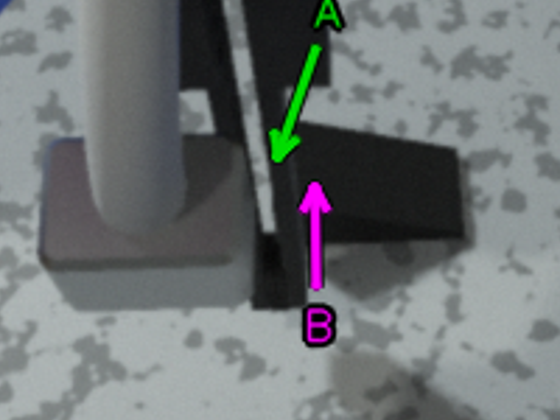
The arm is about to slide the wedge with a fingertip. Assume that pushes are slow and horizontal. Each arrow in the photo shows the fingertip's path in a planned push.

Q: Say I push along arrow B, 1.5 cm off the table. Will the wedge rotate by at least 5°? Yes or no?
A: Yes
